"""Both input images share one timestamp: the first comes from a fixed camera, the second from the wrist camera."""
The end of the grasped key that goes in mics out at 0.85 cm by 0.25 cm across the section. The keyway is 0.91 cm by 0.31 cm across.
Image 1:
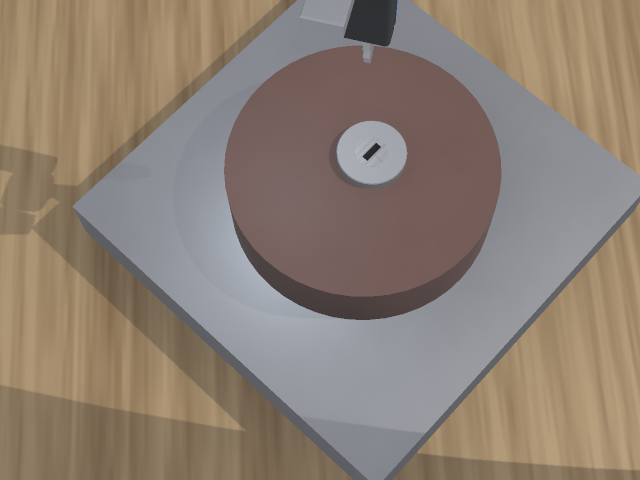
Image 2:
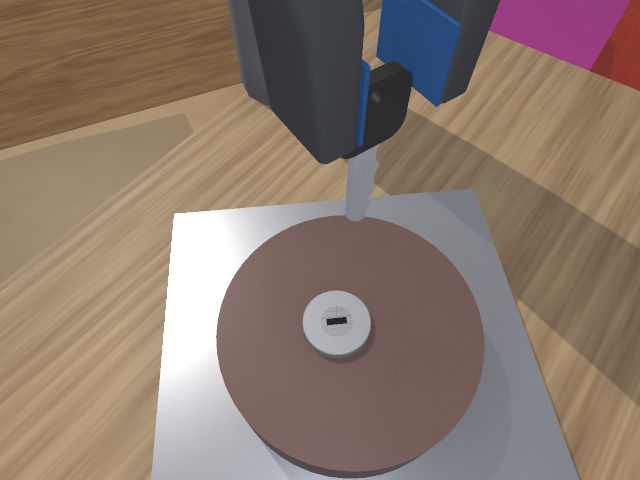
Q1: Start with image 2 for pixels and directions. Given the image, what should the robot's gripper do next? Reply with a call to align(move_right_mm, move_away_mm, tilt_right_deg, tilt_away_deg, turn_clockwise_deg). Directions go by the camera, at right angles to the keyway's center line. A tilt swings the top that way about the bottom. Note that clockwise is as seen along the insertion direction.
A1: align(-4.4, 0.0, 0, 0, 28)
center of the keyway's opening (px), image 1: (371, 151)
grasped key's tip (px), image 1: (367, 59)
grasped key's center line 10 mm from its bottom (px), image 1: (368, 45)
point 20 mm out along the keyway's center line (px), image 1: (372, 130)
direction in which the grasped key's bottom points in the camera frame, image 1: [0.02, 0.37, 0.93]
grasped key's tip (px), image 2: (358, 216)
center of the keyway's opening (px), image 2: (336, 321)
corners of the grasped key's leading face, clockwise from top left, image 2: (352, 215), (359, 211), (364, 217), (357, 221)
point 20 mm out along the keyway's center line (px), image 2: (337, 302)
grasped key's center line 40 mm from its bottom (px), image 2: (370, 112)
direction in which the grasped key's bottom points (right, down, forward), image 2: [0.01, 0.53, 0.85]
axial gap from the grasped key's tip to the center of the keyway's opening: 82.4 mm
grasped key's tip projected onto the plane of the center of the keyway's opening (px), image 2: (346, 322)
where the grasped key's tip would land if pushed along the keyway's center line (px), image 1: (363, 157)
